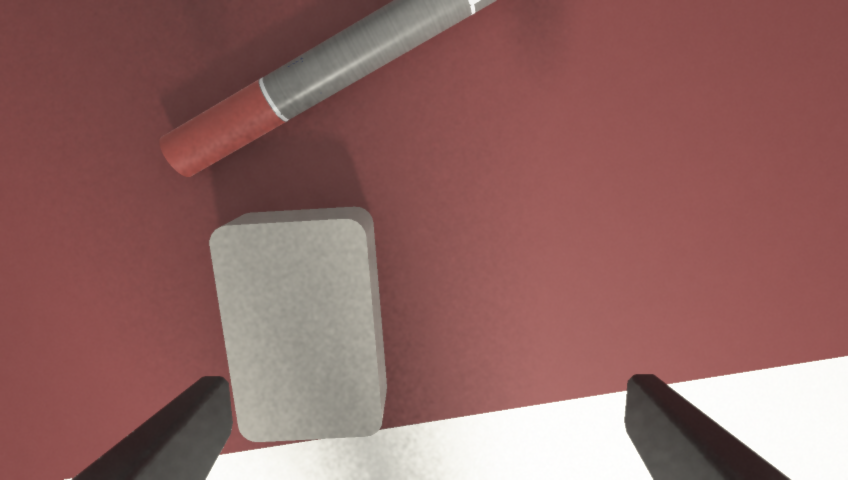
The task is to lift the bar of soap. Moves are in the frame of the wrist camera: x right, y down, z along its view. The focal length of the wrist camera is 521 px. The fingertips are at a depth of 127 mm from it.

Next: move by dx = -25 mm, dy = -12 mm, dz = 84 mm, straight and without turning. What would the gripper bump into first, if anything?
The bar of soap
